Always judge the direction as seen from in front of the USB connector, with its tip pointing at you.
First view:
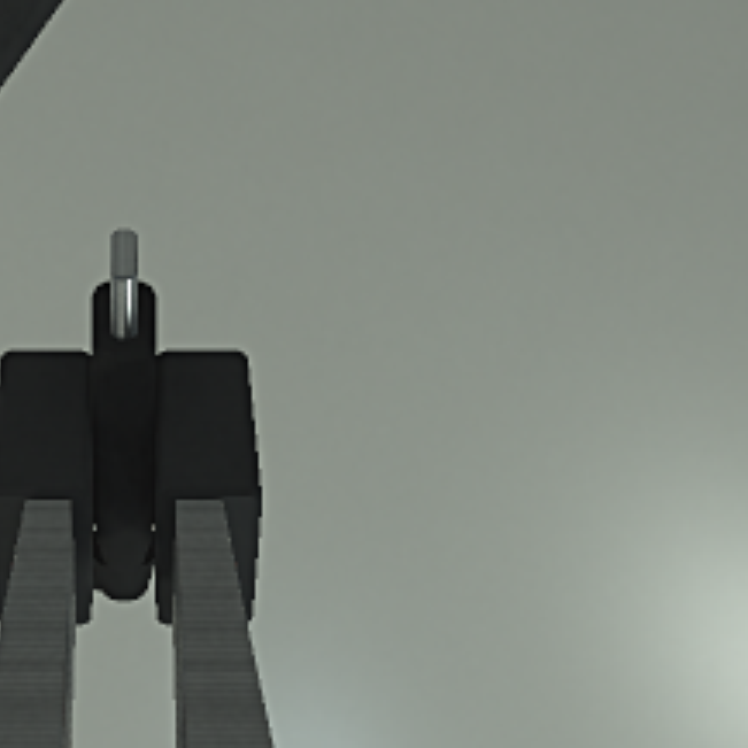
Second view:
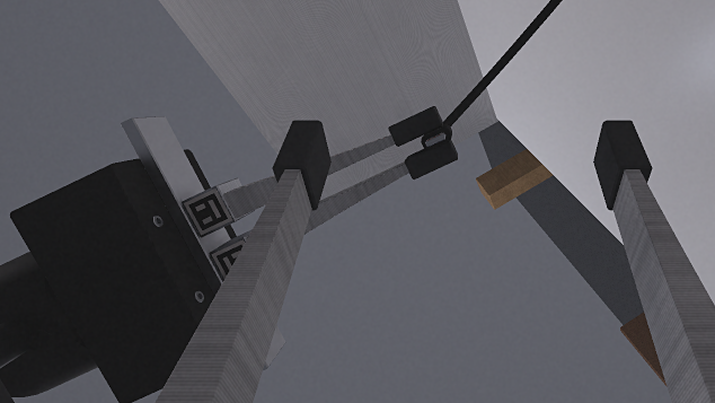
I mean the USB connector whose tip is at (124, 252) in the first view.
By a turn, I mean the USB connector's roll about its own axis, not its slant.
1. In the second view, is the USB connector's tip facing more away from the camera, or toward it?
Toward
